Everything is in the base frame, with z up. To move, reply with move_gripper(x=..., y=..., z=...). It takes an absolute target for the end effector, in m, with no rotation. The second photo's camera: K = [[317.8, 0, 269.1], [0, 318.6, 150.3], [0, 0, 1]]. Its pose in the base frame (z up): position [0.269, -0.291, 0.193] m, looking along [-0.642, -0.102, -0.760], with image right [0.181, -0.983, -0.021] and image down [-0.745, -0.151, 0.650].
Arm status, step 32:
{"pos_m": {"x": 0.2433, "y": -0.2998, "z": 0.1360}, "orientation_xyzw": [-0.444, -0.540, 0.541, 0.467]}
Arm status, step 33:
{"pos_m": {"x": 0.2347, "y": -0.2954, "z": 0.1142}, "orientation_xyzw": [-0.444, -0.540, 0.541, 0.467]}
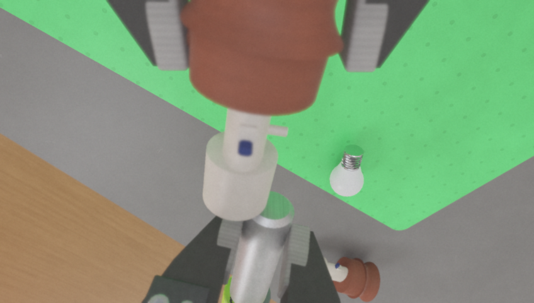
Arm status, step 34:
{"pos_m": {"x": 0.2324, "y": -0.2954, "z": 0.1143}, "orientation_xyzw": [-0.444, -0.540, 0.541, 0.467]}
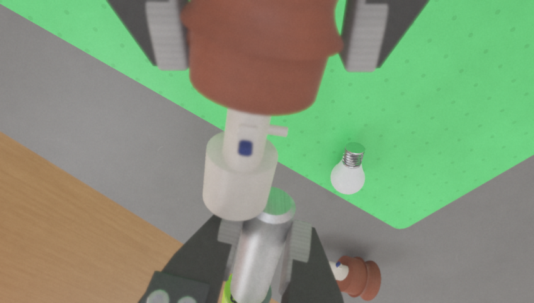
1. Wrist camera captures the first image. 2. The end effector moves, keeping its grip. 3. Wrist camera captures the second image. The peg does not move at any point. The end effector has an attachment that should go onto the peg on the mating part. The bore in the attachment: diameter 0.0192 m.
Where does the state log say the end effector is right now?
{"x": 0.2324, "y": -0.2954, "z": 0.1143}
